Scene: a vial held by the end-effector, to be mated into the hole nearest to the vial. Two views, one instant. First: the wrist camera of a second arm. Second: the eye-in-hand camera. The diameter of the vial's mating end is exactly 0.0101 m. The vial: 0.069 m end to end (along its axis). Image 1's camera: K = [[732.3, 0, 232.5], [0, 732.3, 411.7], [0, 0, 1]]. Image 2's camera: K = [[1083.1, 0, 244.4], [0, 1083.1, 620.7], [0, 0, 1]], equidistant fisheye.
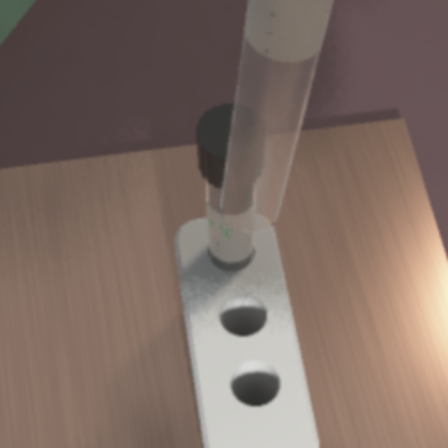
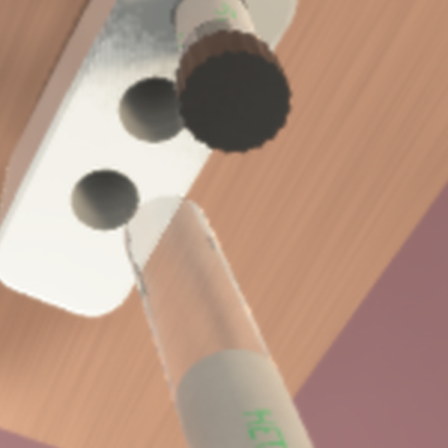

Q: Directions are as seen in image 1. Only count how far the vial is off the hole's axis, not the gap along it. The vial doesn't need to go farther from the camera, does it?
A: Yes, it does.

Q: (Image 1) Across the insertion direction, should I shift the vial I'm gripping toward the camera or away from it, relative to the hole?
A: I should shift it away from the camera.

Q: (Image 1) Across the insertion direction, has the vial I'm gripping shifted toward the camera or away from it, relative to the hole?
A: It has shifted toward the camera.

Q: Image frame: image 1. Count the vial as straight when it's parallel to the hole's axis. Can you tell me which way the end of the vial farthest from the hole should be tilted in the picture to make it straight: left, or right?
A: Left

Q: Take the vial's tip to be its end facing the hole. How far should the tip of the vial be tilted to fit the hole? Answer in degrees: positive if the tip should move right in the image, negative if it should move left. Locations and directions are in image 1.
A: +6.4°

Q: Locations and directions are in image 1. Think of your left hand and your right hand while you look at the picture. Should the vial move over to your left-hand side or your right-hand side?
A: It should move over to the left-hand side.

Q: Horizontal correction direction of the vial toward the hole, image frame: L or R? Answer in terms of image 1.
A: L

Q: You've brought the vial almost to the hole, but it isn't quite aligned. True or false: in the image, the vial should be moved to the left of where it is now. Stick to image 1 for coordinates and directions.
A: True

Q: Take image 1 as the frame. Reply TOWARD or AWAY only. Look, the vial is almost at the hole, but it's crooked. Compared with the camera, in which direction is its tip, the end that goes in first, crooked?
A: TOWARD

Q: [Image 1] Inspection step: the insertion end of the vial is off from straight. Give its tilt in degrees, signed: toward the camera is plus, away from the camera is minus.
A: 4.0°

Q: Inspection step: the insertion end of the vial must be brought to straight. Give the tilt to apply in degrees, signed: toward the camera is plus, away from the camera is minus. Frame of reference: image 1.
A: -4.0°
